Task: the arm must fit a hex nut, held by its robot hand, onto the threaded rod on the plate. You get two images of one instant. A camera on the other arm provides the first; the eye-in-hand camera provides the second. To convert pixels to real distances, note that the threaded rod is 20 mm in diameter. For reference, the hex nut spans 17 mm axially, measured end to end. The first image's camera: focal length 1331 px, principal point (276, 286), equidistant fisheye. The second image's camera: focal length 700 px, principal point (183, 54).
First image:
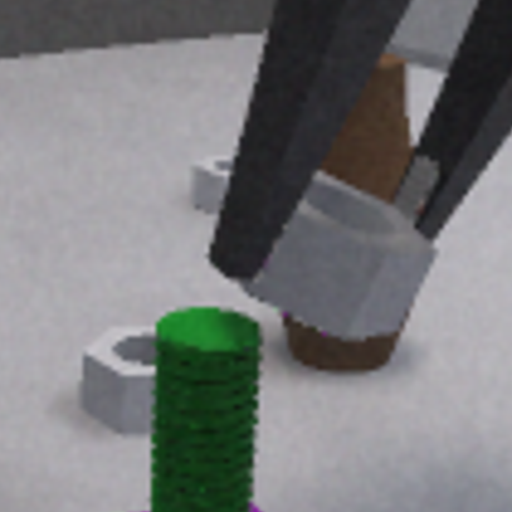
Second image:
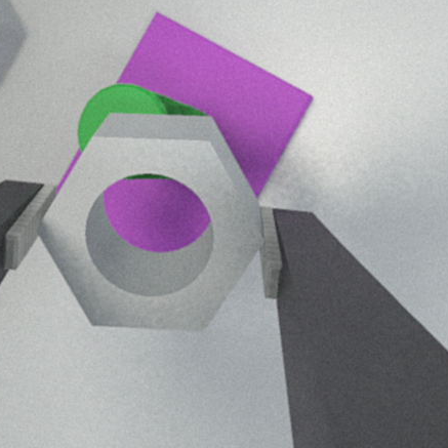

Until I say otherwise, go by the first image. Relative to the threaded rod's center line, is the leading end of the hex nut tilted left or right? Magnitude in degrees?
Left, 21°
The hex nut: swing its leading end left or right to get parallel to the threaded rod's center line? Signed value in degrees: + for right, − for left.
21
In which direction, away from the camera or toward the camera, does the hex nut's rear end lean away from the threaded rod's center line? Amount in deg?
Toward, 1°
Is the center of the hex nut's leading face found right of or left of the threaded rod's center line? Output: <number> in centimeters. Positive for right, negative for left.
1.67
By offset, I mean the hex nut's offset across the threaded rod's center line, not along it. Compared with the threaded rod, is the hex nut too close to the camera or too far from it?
Too far
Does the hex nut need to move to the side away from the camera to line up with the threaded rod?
No
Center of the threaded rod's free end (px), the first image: (209, 325)
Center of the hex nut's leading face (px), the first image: (304, 289)
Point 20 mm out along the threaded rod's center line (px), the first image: (214, 219)
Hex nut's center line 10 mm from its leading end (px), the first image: (327, 241)
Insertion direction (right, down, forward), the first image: [-0.06, 0.94, 0.34]
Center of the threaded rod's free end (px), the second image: (120, 130)
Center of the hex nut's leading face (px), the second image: (159, 199)
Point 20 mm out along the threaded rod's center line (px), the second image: (82, 123)
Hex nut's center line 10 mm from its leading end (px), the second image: (153, 219)
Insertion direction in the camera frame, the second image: [0.24, 0.17, 0.96]
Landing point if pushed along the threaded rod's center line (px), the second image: (169, 198)
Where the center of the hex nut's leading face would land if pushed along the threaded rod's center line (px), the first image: (301, 328)
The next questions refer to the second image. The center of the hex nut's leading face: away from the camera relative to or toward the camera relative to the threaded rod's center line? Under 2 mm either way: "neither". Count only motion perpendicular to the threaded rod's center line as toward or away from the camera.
Toward
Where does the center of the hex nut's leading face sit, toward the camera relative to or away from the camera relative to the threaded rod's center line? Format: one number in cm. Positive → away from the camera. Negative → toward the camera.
-1.11
